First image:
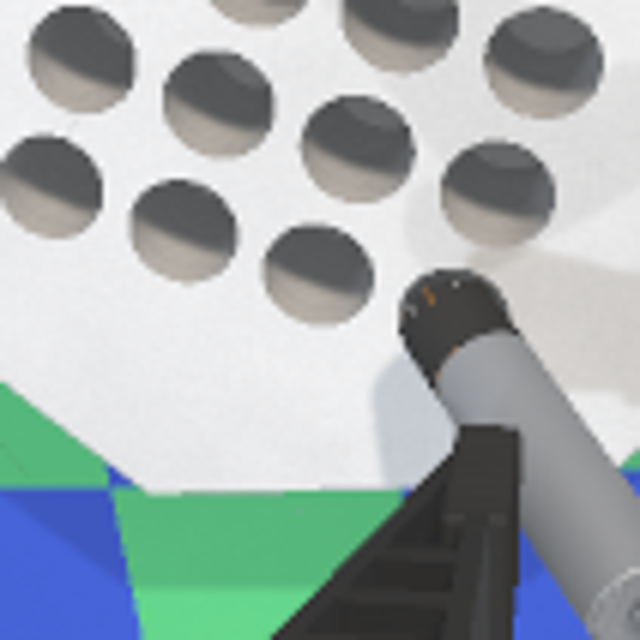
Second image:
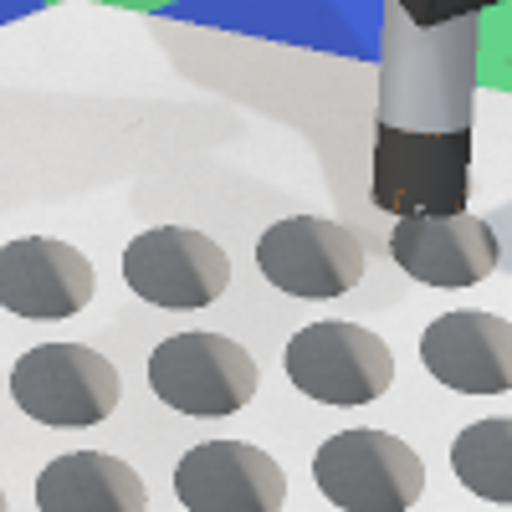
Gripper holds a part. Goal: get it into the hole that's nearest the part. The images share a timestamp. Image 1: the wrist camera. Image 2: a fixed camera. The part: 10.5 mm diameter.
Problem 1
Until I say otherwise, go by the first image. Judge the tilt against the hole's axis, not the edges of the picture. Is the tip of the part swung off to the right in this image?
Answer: No.

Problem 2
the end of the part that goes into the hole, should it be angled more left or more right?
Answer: right

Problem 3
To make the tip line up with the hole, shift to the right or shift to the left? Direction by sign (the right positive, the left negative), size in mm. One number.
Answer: 0.9

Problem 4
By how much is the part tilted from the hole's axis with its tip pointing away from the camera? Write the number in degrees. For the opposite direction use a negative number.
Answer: -8

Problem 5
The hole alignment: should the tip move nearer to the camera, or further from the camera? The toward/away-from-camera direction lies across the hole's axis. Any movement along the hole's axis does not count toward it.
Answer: Further

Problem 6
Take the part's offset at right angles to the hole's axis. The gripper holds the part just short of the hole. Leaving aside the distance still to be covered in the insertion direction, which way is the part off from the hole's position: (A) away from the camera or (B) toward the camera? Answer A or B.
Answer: B
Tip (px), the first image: (445, 316)
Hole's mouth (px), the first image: (453, 319)
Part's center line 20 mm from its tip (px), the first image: (527, 437)
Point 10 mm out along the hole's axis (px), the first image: (445, 360)
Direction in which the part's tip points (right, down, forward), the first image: [-0.43, -0.52, 0.74]
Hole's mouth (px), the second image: (444, 246)
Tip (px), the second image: (418, 205)
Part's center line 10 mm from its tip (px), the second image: (424, 119)
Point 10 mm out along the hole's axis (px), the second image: (456, 188)
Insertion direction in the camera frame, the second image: [-0.03, 0.70, 0.71]
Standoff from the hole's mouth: 9.2 mm
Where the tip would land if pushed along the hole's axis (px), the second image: (408, 259)
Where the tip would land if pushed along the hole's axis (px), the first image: (453, 280)

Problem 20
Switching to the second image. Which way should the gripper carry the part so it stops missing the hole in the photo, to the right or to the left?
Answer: It should carry it to the right.

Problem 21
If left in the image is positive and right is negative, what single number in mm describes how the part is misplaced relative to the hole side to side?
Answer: +3.7 mm
